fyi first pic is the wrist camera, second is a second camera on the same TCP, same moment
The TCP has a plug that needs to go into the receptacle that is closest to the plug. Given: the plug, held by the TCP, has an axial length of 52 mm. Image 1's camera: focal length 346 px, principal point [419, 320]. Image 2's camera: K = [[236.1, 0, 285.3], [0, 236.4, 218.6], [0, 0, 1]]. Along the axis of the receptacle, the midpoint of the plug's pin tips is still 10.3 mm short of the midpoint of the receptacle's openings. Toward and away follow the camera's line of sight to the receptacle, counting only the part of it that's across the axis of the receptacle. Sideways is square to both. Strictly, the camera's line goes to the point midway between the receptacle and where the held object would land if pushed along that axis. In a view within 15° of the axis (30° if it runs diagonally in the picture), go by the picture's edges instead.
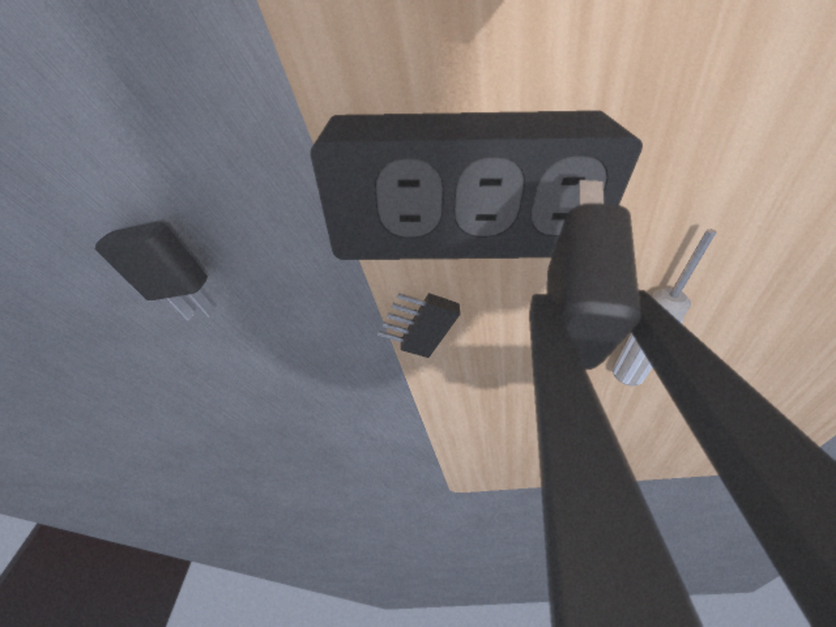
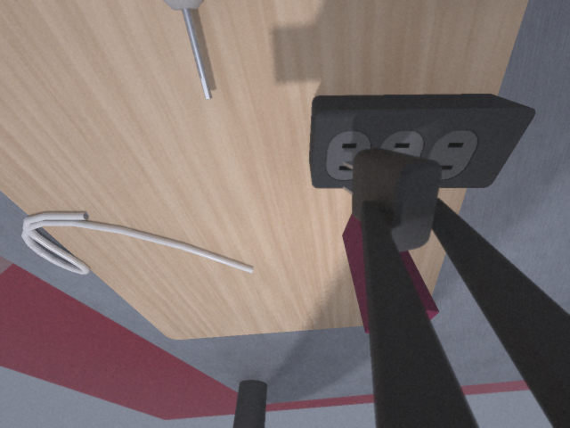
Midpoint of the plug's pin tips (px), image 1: [583, 199]
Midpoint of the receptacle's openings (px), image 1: [567, 199]
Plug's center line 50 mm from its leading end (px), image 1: [585, 339]
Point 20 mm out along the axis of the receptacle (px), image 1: [587, 229]
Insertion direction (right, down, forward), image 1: [0.00, -0.71, 0.71]
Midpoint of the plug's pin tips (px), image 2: [348, 174]
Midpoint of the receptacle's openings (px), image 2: [347, 157]
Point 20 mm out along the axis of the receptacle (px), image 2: [355, 175]
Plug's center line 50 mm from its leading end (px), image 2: [415, 209]
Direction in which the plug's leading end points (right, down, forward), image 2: [-0.20, -0.40, 0.90]
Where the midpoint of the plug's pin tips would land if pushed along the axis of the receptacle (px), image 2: [345, 165]
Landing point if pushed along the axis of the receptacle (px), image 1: [573, 185]

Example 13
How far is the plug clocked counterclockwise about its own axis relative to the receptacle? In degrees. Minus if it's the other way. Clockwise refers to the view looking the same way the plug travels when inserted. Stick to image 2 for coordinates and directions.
3

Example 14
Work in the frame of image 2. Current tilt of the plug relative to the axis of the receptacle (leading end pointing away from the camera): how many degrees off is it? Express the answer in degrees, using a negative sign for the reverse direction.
8

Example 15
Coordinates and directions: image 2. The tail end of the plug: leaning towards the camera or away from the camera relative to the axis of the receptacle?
Towards

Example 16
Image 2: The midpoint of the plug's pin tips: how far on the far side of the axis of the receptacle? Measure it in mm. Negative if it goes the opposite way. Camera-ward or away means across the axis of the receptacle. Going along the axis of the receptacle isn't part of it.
4.2

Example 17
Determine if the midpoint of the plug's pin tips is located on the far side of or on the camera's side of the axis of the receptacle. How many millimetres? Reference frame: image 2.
Far side, 4.2 mm
